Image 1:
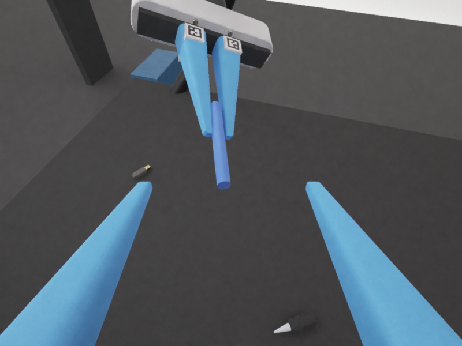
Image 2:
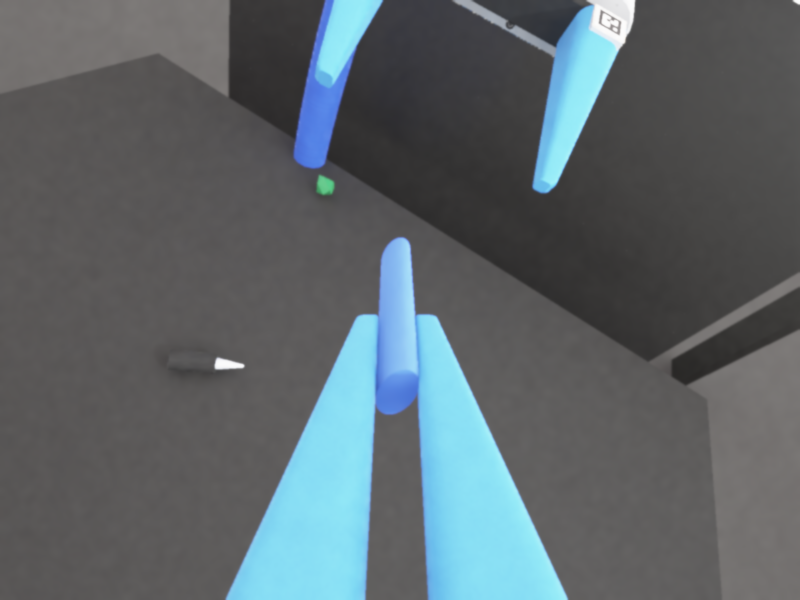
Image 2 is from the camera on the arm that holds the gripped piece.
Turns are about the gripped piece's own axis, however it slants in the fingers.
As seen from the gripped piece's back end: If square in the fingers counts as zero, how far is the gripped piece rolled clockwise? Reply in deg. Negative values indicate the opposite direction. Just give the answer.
21
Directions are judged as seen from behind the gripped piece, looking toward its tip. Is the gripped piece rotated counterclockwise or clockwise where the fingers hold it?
Clockwise
